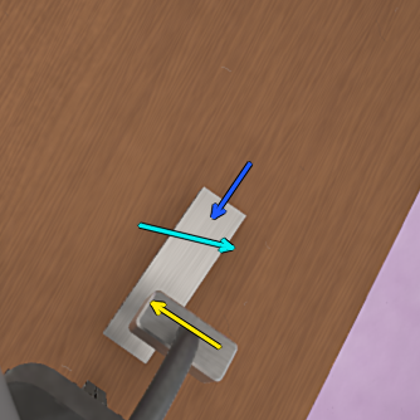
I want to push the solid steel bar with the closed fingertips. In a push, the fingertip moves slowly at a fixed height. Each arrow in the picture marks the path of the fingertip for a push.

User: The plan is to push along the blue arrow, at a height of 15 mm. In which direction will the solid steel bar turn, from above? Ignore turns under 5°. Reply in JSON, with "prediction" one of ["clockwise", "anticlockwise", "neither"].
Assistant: {"prediction": "neither"}
